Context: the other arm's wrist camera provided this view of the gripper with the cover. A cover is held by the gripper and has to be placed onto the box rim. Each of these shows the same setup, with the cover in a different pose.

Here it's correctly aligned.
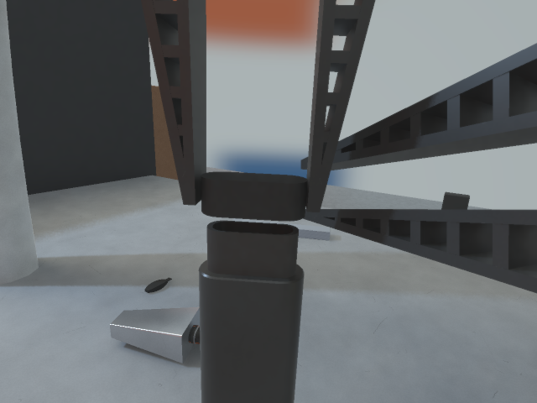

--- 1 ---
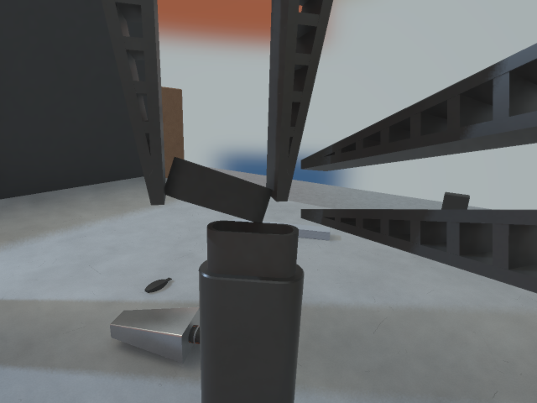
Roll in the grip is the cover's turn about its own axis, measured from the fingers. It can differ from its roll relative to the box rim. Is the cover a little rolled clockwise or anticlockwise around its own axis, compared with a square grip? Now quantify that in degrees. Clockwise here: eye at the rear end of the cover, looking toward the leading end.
anticlockwise, 1°

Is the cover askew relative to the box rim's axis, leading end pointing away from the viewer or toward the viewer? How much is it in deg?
toward, 12°

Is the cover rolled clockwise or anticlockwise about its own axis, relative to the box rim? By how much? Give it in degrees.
anticlockwise, 18°
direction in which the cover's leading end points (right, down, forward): [-0.31, 0.95, 0.04]
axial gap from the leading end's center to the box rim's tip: 6.6 mm

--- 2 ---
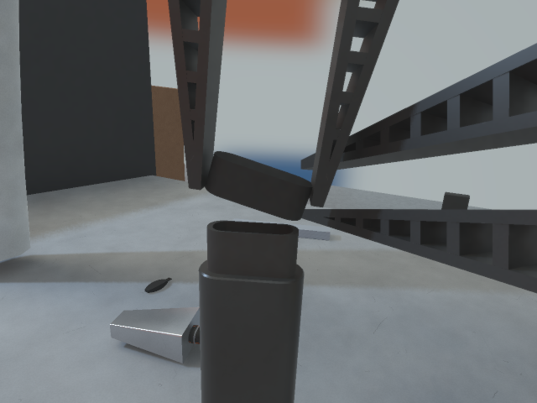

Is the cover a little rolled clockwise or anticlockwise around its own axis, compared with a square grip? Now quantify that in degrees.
0°

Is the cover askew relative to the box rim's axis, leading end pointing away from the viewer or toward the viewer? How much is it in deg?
away, 3°

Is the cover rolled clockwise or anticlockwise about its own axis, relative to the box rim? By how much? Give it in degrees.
0°
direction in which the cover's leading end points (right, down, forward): [-0.31, 0.90, 0.30]
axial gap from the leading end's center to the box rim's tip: 9.0 mm
